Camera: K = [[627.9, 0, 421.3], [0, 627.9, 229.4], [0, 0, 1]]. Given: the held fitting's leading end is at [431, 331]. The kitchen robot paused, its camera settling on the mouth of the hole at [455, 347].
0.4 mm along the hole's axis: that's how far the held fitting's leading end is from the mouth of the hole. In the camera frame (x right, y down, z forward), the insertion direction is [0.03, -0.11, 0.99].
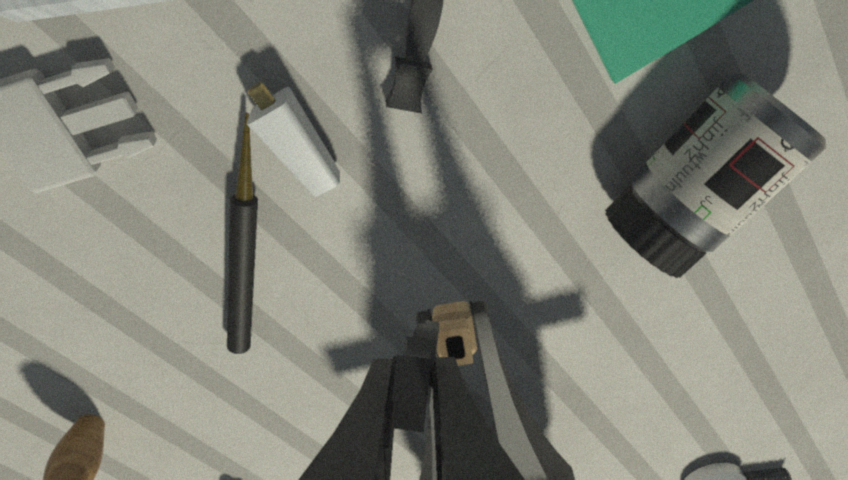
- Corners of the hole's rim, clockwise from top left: [445, 337], [462, 335], [465, 357], [448, 360]
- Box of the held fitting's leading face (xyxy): [423, 320, 440, 342]
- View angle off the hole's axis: 17°
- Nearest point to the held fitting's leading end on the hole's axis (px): [455, 348]
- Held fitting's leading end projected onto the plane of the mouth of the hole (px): [431, 330]
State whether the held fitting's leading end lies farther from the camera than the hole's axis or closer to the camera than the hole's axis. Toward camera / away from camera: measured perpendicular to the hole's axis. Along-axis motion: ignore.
Closer
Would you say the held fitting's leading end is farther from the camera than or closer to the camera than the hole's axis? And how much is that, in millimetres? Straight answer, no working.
4.2 mm closer
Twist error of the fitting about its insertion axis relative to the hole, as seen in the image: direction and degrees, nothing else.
clockwise 15°
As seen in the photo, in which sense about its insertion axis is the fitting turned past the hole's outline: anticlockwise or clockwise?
clockwise
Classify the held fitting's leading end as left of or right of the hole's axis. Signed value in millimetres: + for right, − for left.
-5.8
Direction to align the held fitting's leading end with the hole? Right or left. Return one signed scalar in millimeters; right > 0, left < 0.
5.8
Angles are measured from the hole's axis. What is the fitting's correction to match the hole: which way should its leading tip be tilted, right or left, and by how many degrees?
Left, 3 degrees
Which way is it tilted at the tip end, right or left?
right
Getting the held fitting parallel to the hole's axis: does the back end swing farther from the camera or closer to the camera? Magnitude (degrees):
5° farther
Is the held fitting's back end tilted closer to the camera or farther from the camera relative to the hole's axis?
Closer
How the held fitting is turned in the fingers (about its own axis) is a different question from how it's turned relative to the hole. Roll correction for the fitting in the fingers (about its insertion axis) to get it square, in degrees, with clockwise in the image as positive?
-8°
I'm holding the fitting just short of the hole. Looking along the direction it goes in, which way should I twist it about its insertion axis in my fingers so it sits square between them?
Counterclockwise
